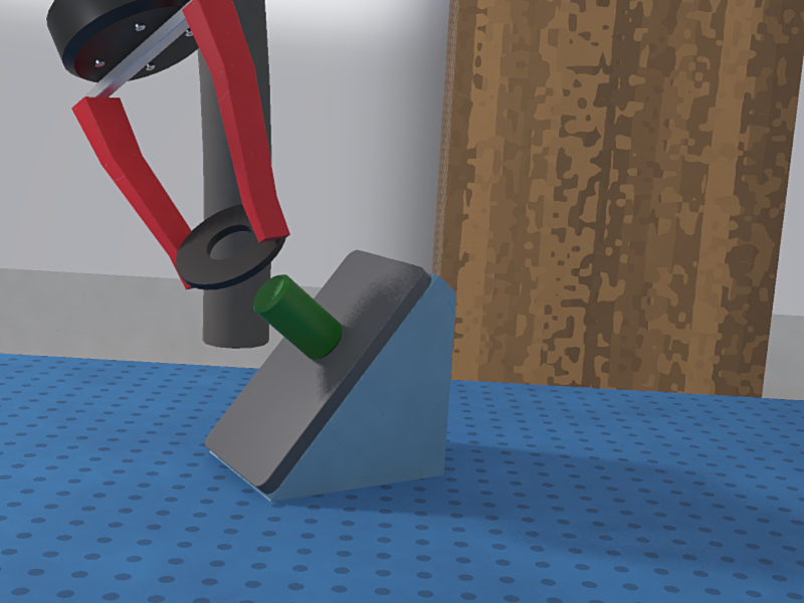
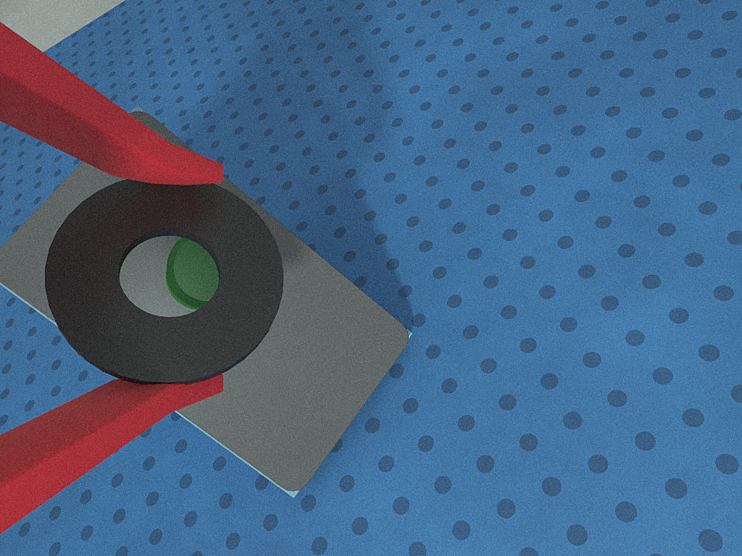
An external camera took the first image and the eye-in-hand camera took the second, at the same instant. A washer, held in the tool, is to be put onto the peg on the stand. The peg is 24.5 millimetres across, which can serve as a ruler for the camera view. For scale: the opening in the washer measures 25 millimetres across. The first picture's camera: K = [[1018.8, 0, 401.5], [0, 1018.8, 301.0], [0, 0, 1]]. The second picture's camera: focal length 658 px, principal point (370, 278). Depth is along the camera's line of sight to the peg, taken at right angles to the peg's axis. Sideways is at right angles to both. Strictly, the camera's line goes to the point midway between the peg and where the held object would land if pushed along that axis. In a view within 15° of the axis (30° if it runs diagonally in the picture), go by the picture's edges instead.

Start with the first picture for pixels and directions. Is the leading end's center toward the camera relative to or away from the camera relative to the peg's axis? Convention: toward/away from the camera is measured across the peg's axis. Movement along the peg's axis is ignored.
Away
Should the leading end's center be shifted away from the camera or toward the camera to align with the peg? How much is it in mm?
Toward, 11.7 mm
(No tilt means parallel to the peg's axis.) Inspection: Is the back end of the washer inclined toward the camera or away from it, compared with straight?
The back end is inclined 14° toward the camera.
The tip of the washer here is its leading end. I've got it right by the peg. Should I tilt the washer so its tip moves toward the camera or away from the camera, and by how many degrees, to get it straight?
Tip toward the camera, 14°
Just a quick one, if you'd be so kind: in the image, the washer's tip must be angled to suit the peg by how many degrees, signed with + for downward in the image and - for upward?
-15°
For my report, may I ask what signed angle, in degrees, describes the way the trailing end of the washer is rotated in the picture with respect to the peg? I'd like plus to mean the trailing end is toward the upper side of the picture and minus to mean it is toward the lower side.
+15°
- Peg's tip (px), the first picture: (268, 291)
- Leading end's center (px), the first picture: (233, 248)
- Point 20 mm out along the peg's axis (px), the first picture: (240, 266)
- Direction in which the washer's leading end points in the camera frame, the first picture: [0.31, 0.68, 0.66]
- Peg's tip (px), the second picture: (208, 267)
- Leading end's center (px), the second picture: (170, 278)
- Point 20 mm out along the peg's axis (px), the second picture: (213, 262)
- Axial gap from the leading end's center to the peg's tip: 24.7 mm
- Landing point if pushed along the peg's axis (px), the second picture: (169, 283)
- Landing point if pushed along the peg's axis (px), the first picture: (267, 278)
